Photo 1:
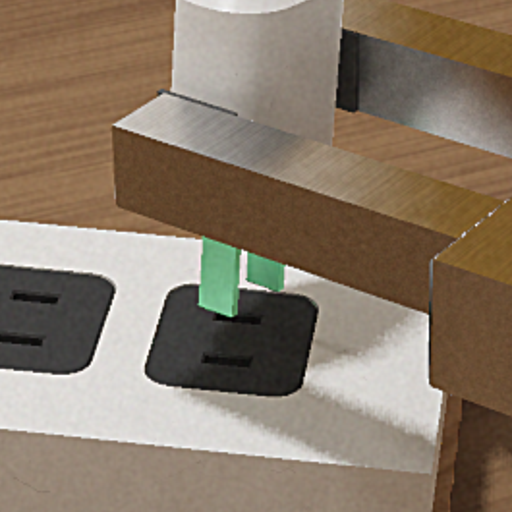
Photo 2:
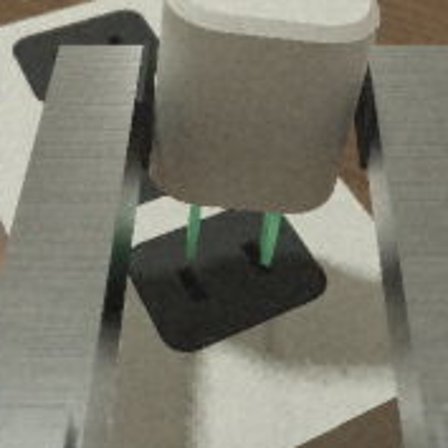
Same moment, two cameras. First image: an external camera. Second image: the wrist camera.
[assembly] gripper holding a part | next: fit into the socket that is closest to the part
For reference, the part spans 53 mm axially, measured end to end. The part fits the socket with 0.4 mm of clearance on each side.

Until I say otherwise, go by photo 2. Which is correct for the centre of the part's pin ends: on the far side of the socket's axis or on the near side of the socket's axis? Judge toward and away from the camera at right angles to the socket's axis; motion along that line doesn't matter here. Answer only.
near side
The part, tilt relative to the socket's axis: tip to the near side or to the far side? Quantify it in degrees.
near side, 3°
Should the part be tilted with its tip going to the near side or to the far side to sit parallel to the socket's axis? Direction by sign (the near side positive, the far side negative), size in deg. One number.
-3
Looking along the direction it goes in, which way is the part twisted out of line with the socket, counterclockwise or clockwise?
It's twisted 28° clockwise out of line.
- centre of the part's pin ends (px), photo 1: [241, 299]
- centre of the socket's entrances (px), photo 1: [233, 338]
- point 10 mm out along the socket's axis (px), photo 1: [235, 284]
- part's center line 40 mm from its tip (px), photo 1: [257, 56]
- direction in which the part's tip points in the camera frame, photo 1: [-0.06, 0.90, 0.43]
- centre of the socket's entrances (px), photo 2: [225, 270]
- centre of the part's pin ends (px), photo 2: [227, 248]
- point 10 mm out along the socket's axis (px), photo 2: [225, 234]
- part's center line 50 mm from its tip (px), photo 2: [271, 6]
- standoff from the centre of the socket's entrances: 7.4 mm
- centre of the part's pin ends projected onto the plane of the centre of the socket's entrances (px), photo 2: [227, 275]
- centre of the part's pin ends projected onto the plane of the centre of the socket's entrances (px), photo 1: [239, 339]
